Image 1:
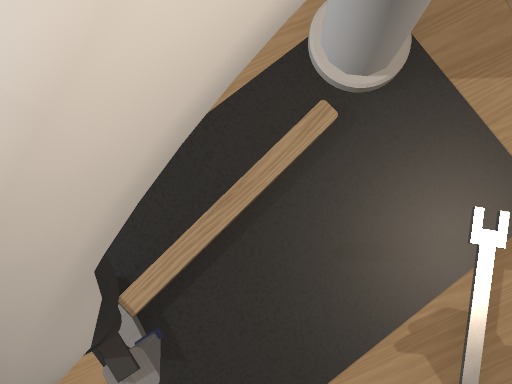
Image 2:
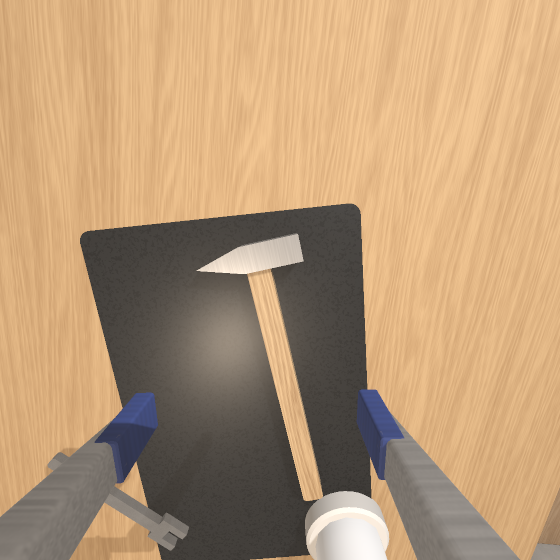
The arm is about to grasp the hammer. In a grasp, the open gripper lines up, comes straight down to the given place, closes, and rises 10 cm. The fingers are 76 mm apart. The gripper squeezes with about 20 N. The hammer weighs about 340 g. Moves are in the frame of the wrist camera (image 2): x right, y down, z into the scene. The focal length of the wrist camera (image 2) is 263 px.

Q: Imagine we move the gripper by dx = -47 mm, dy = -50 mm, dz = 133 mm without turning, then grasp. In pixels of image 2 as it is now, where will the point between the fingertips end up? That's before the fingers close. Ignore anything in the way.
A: (216, 278)

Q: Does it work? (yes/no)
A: no

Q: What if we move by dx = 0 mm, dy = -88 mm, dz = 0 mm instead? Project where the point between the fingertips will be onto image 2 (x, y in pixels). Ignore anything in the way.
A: (256, 176)

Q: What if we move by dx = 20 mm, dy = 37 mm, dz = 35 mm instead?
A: (302, 447)

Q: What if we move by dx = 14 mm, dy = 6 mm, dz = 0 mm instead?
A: (294, 422)
